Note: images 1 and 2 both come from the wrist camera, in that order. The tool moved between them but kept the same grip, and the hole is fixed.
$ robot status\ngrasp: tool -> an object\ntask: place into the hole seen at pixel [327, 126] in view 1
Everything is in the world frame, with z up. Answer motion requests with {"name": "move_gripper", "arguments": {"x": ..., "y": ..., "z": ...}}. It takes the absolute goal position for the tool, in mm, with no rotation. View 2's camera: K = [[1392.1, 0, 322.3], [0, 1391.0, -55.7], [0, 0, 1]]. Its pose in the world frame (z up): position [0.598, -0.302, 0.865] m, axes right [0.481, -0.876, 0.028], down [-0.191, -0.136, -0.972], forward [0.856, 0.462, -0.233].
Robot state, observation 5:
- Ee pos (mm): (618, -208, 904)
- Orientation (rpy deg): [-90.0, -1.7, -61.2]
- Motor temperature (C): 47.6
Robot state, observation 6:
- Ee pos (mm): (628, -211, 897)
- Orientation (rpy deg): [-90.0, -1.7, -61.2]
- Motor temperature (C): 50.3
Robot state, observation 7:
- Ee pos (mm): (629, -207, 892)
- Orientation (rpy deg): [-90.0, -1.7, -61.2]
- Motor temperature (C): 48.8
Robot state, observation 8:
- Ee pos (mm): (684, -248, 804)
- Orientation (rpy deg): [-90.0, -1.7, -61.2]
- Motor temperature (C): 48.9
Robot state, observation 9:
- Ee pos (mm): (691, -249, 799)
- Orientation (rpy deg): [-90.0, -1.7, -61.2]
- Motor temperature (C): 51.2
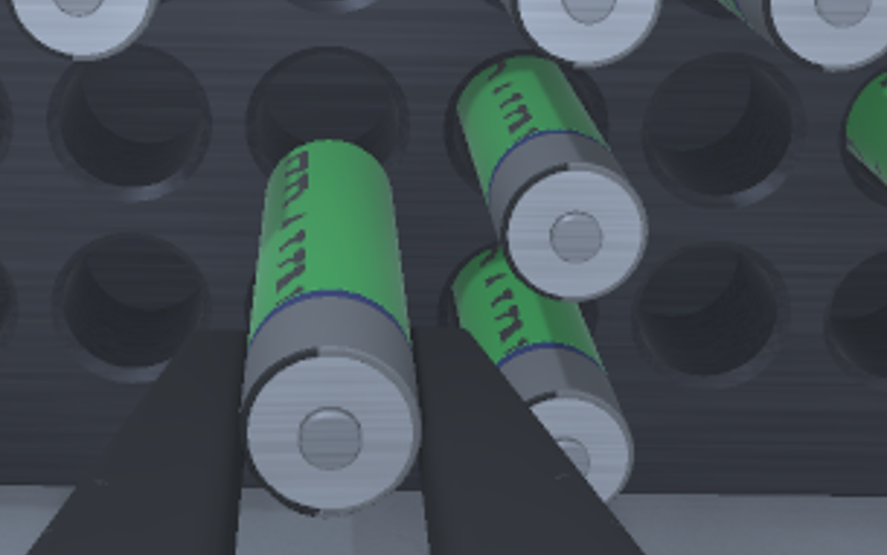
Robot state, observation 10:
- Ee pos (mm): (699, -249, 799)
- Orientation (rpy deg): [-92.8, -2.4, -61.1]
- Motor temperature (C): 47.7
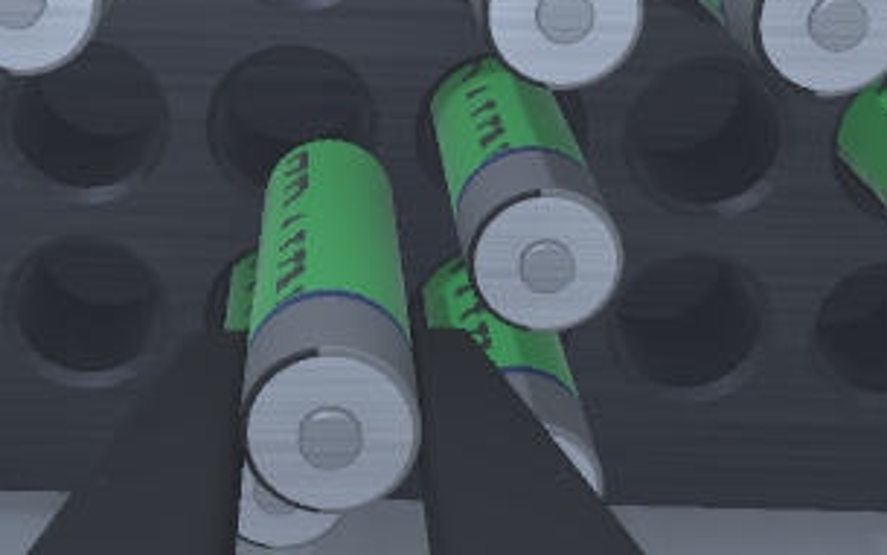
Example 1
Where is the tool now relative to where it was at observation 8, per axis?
(15, -1, -5)

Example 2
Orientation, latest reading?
[-92.8, -2.4, -61.1]
